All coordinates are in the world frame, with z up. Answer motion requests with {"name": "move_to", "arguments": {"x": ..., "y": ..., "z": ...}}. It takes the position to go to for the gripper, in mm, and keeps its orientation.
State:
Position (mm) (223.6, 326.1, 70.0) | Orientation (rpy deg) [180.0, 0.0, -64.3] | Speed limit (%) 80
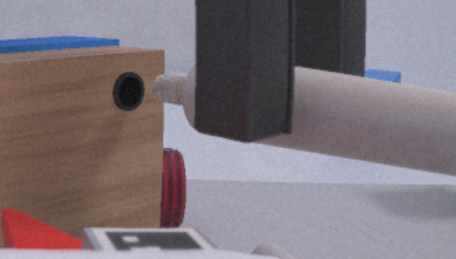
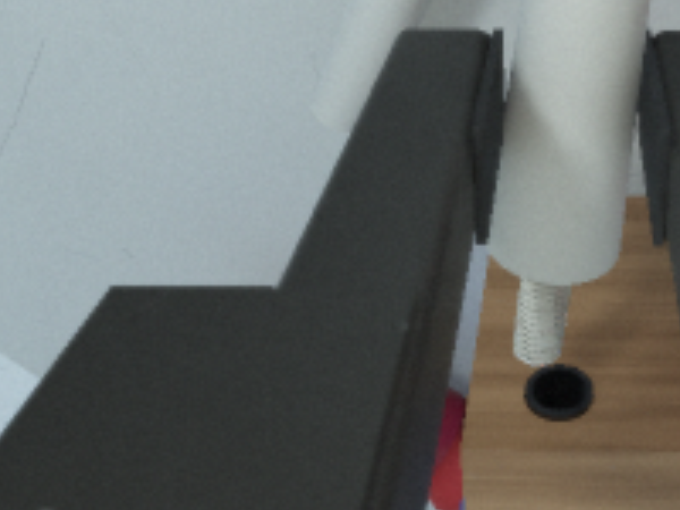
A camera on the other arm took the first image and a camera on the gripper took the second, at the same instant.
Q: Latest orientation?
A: [180.0, 0.0, -64.3]
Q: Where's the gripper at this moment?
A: (223.6, 326.1, 70.0)
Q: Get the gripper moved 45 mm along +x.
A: {"name": "move_to", "arguments": {"x": 268.6, "y": 326.1, "z": 70.0}}
